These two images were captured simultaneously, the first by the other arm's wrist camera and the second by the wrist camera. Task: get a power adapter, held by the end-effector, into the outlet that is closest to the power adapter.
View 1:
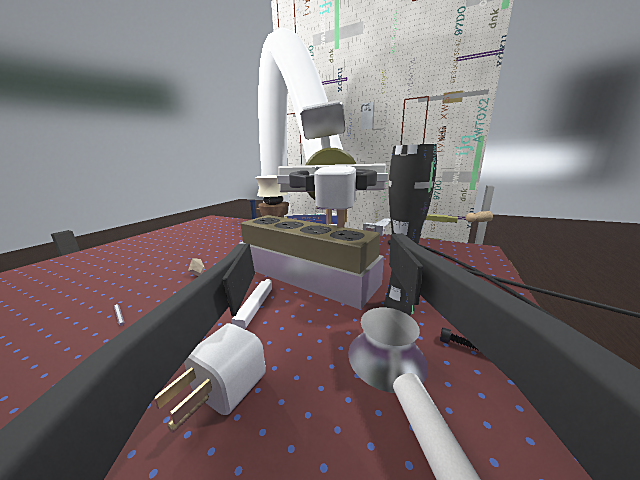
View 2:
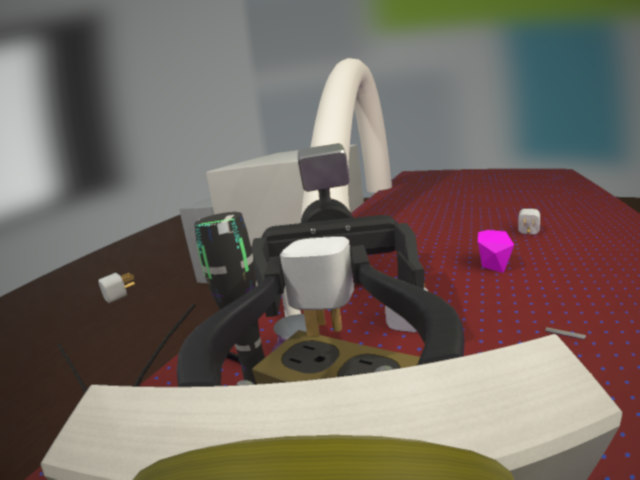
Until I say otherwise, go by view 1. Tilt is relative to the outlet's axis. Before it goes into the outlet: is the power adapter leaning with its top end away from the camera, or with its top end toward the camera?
toward
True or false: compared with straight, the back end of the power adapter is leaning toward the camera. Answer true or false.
true
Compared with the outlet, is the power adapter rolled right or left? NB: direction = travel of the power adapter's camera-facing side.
right
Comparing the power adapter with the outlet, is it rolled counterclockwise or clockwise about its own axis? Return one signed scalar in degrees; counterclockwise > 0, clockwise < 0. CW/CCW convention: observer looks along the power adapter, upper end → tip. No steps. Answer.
20.0
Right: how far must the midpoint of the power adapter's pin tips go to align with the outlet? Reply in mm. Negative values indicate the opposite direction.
9.6
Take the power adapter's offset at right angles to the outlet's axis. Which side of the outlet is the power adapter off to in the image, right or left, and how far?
Left, 9.6 mm
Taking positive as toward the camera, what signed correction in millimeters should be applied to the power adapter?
-5.8 mm
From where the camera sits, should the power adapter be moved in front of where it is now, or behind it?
behind
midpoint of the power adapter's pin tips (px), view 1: [336, 224]
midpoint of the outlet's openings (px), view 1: [347, 235]
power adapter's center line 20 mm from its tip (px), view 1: [335, 201]
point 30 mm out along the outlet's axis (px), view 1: [347, 201]
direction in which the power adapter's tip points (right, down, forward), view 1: [0.04, 0.91, 0.41]
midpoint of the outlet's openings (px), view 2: [310, 355]
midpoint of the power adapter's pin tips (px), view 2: [326, 330]
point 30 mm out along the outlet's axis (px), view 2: [301, 306]
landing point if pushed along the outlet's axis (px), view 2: [329, 348]
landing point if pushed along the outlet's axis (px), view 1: [336, 237]
